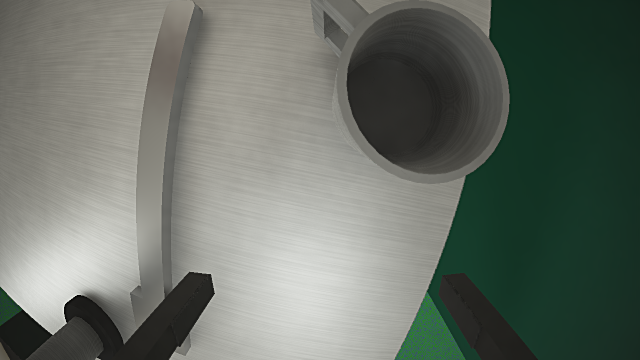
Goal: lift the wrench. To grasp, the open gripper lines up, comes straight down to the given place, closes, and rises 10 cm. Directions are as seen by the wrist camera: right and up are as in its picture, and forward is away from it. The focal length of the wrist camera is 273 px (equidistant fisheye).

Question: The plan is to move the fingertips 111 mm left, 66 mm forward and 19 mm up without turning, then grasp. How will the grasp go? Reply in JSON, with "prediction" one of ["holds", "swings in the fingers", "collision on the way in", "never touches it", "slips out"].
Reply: {"prediction": "holds"}

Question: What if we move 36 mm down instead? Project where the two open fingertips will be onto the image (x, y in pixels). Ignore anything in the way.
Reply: (221, 345) and (430, 346)

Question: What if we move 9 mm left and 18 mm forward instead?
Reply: (209, 270) and (410, 274)
